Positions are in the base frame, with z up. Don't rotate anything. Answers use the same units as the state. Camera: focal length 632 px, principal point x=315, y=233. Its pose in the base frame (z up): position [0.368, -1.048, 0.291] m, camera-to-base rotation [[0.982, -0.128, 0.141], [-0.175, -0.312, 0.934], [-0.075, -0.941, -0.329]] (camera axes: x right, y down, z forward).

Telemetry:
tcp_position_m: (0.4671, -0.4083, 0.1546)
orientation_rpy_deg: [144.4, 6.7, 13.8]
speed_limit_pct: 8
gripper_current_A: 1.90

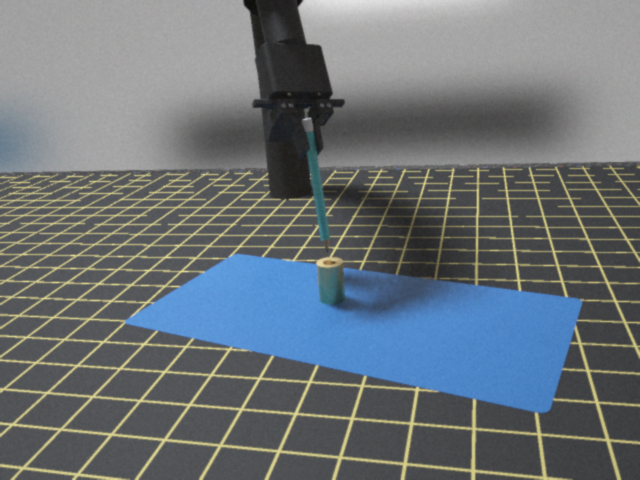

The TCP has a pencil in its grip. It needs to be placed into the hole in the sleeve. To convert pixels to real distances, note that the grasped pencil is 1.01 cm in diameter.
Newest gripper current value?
1.90 A
